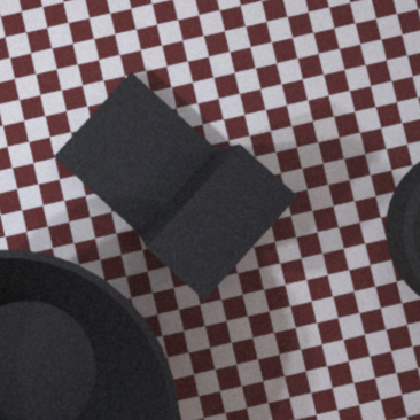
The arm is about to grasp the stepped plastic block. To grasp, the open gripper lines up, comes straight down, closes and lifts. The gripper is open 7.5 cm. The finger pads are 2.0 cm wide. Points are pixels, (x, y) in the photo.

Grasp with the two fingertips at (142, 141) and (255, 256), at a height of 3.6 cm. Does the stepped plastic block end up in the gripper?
Yes.
